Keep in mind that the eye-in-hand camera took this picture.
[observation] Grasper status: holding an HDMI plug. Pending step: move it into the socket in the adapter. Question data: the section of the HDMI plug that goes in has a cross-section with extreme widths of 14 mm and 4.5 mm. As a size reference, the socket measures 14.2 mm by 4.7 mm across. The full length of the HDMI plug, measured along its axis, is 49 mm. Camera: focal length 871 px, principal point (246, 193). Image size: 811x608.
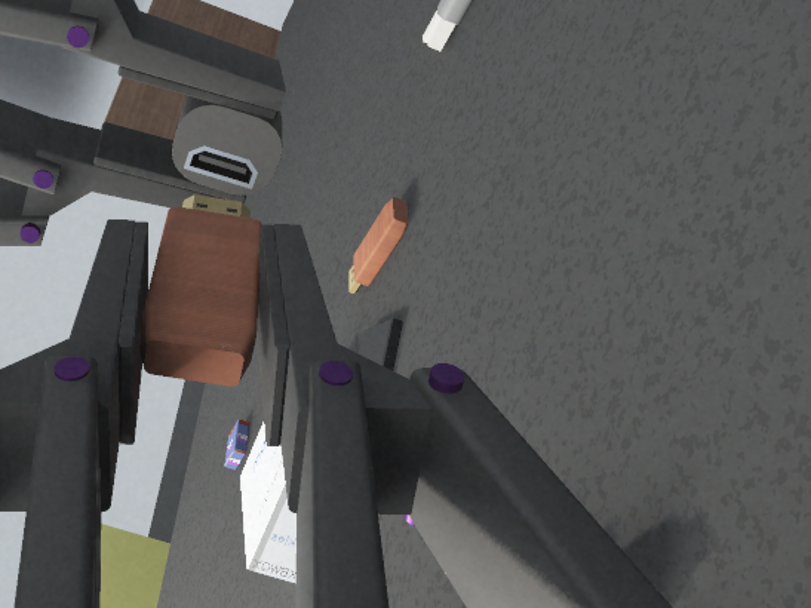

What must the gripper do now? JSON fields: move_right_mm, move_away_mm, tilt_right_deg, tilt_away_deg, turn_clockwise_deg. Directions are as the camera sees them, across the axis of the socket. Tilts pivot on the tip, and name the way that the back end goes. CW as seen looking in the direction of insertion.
{"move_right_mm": 0.0, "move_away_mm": 0.0, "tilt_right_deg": 1, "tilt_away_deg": -2, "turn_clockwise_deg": 9}
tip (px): (216, 207)
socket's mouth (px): (222, 165)
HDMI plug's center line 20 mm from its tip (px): (208, 260)
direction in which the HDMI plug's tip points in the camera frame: [0.04, -0.49, 0.87]
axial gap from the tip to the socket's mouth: 19.7 mm
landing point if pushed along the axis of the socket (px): (222, 165)
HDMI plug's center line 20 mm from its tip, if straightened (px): (210, 257)
